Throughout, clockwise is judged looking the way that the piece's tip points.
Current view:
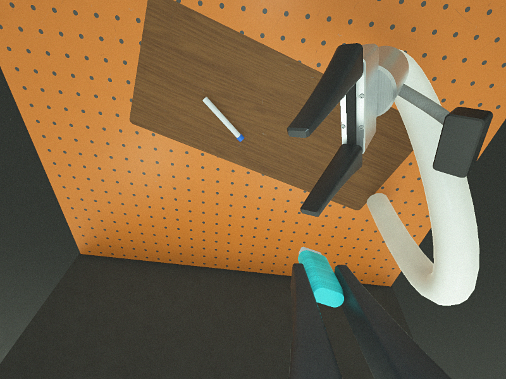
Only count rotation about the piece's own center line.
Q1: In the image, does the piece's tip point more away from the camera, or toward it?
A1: Away
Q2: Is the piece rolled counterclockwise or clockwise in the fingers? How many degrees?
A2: 18° clockwise
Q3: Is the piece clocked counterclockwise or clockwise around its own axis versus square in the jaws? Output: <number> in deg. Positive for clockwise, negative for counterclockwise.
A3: 18
